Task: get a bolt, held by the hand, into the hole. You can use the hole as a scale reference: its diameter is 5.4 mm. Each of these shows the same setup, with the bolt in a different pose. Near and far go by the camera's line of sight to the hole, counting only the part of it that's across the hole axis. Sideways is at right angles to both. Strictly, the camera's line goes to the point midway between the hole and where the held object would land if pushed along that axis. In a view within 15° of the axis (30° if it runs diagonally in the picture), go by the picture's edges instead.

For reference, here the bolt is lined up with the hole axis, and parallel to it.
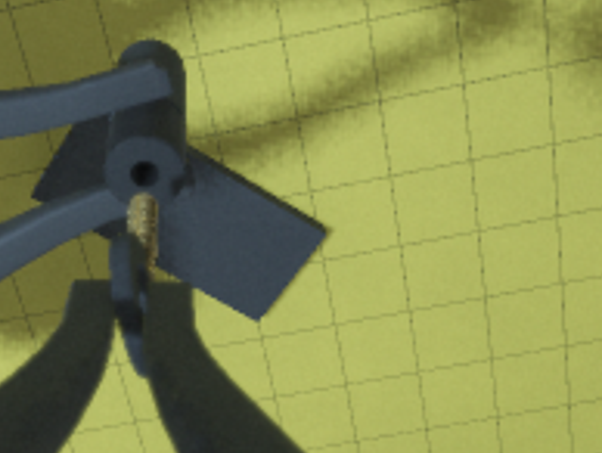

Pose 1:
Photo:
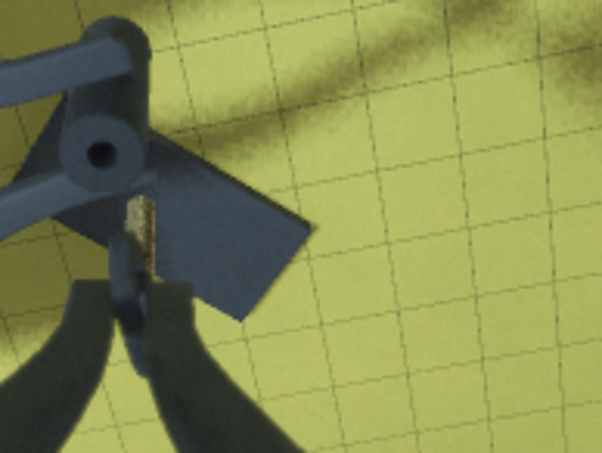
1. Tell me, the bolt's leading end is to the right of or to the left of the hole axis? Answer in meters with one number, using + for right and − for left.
0.0071

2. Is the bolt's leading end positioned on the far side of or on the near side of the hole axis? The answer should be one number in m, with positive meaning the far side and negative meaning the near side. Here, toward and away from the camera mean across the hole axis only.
0.0087

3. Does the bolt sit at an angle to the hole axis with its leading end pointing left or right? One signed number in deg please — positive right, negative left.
0

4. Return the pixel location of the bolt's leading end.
(140, 207)

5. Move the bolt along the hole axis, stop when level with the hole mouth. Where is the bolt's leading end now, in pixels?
(141, 205)

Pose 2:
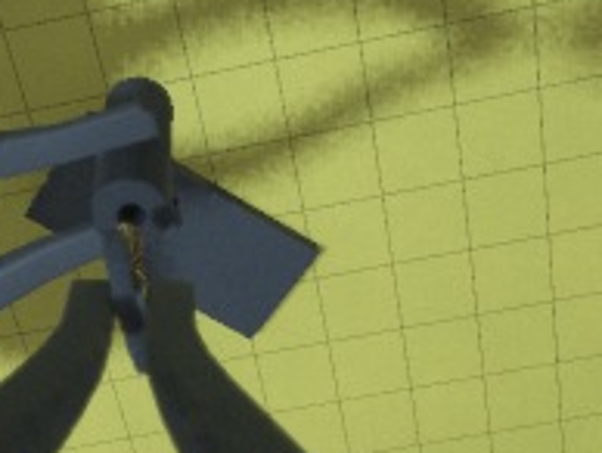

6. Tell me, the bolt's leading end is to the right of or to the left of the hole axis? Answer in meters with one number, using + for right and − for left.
-0.0005

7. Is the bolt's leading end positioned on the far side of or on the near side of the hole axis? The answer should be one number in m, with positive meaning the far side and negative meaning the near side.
-0.0018

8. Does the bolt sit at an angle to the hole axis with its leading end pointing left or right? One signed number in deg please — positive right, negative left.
-2

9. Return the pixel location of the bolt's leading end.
(127, 236)

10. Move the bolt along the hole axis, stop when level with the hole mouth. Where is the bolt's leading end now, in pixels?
(129, 207)

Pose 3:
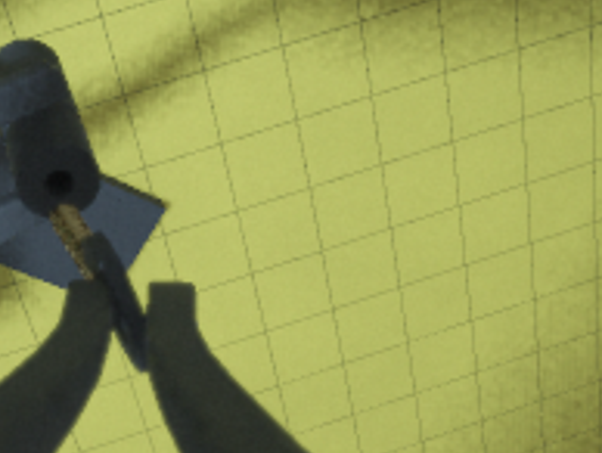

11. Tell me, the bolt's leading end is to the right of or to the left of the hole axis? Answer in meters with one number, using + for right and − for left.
-0.0009

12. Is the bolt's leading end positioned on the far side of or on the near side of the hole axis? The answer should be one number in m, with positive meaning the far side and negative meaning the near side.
0.0034

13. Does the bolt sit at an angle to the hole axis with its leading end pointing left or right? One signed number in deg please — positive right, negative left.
-8

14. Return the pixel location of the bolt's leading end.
(63, 216)

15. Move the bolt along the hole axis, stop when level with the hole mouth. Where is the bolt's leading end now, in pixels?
(59, 201)

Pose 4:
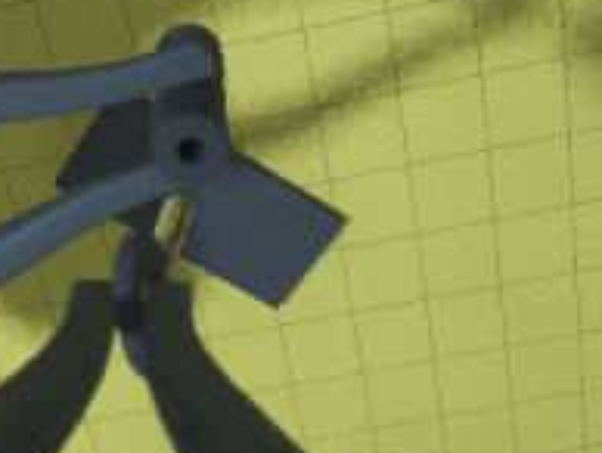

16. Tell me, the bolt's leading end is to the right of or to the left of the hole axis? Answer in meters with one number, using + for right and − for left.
-0.0022

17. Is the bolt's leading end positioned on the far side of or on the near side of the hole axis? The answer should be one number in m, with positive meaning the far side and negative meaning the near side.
0.0007

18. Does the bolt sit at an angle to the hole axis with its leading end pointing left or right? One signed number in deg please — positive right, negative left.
9

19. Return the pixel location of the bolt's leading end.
(178, 207)

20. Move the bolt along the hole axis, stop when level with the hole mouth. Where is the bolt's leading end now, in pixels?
(178, 154)

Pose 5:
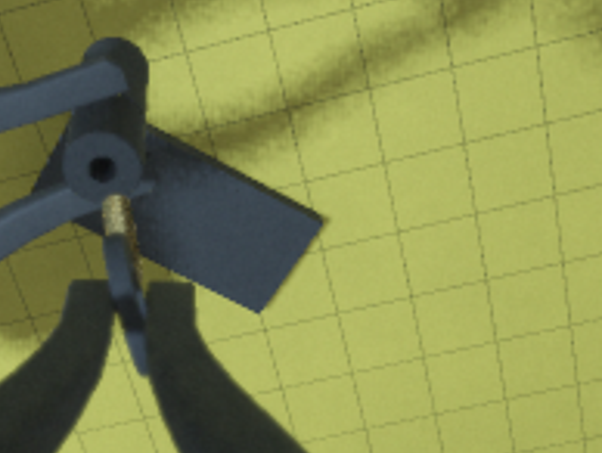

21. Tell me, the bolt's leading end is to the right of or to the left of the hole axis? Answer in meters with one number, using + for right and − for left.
0.0031

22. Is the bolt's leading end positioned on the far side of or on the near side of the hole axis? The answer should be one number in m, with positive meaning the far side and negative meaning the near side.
-0.0013

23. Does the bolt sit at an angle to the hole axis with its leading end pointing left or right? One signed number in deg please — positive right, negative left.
-7

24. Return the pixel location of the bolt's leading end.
(116, 206)

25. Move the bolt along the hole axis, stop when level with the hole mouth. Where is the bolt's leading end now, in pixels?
(120, 165)

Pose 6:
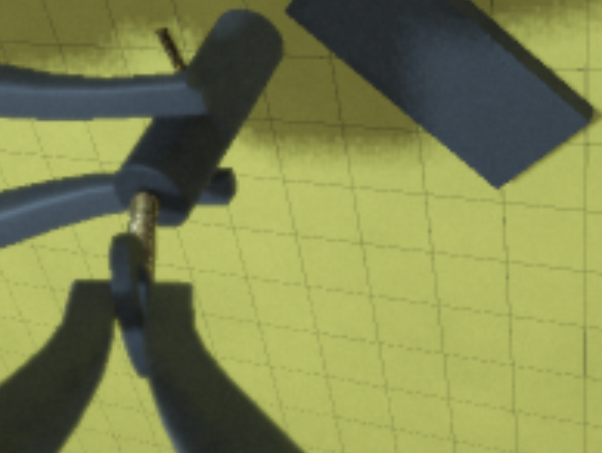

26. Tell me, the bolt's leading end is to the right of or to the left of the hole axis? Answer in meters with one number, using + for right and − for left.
-0.0004

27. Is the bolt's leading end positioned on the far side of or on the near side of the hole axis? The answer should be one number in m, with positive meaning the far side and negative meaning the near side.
-0.0010

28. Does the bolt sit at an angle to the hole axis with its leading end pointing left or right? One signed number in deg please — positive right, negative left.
-14

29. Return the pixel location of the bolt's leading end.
(143, 205)

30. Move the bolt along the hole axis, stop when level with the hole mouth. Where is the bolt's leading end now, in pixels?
(150, 195)

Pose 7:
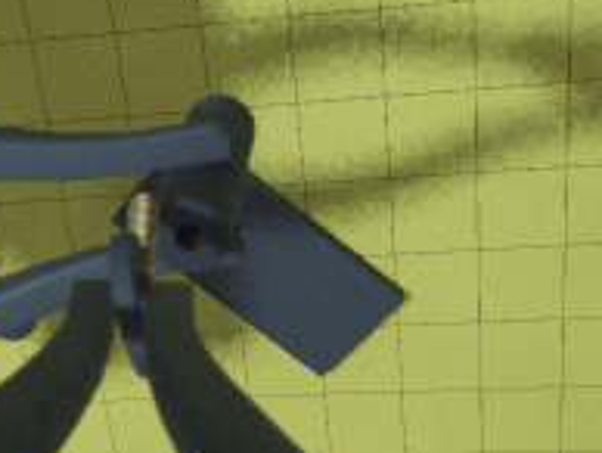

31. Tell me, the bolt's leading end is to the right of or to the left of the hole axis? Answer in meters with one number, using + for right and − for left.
-0.0090

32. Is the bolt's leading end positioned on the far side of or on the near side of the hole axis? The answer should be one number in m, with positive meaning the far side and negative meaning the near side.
-0.0035

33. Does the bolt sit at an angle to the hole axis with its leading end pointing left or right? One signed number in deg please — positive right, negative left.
-9

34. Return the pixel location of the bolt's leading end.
(143, 205)

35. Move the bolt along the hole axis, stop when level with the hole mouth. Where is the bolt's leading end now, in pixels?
(144, 204)
